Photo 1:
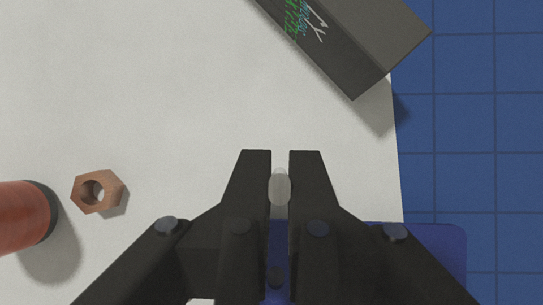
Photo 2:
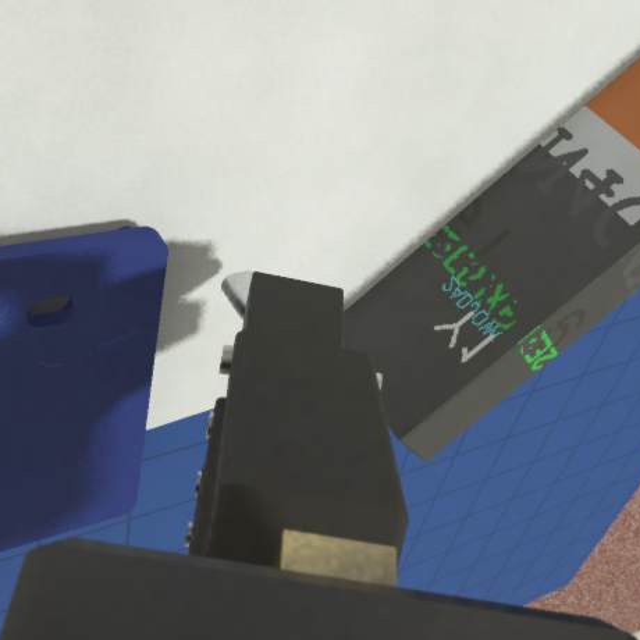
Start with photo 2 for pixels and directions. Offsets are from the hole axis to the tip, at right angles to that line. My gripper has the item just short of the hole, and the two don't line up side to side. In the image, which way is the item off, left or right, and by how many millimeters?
Right, 34.0 mm
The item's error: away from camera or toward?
Away from the camera.
